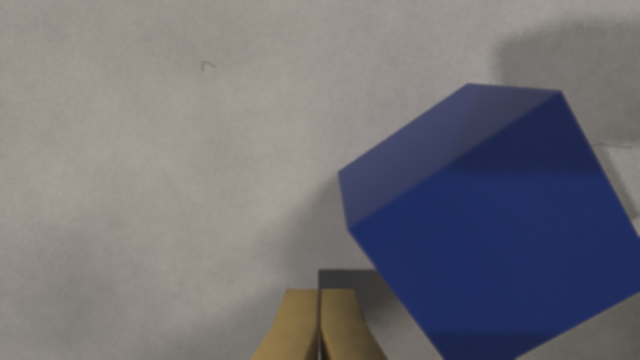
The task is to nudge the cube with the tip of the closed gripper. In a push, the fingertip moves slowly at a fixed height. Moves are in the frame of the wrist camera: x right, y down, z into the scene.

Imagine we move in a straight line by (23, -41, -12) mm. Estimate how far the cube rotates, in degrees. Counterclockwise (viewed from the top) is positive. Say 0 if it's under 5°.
-36
